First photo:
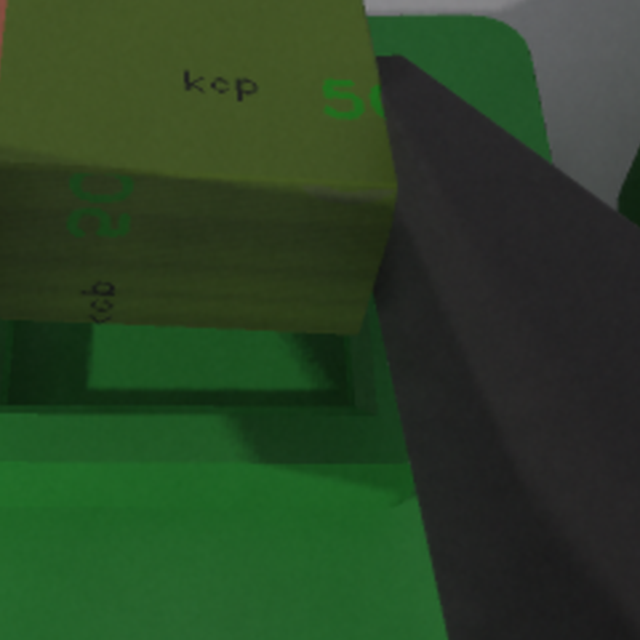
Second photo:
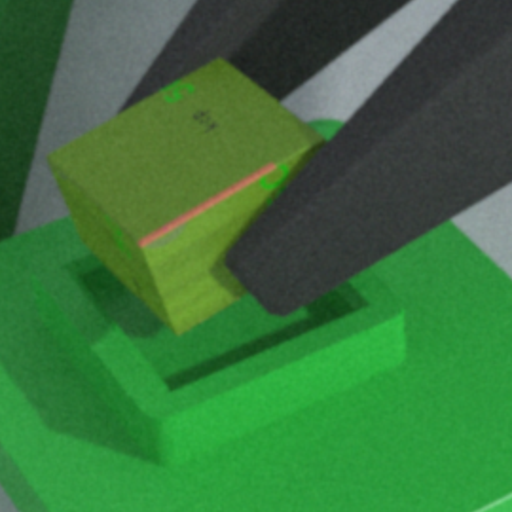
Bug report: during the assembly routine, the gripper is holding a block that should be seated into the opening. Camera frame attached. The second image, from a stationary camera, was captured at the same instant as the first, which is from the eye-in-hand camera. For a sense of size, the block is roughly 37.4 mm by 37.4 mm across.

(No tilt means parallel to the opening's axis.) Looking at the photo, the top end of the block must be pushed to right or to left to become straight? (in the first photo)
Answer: left
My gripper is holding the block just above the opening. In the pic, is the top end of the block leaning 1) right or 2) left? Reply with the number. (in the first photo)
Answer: 1
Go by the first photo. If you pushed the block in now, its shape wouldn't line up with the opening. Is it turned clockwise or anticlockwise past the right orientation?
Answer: It's turned anticlockwise past it.
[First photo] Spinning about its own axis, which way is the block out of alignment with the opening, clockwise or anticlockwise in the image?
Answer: It's out anticlockwise.
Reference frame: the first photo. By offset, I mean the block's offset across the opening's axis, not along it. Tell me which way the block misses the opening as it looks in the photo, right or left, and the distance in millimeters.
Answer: Left, 1.4 millimeters
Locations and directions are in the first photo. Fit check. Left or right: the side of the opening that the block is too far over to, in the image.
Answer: Left
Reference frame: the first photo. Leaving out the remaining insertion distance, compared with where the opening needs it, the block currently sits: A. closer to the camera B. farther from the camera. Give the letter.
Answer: A
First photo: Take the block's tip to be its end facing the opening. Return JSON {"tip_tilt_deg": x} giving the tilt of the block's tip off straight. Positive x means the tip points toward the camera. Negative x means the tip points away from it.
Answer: {"tip_tilt_deg": 9.4}
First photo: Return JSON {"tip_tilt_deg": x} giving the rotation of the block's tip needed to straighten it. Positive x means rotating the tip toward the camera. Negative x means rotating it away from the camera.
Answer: {"tip_tilt_deg": -9.4}
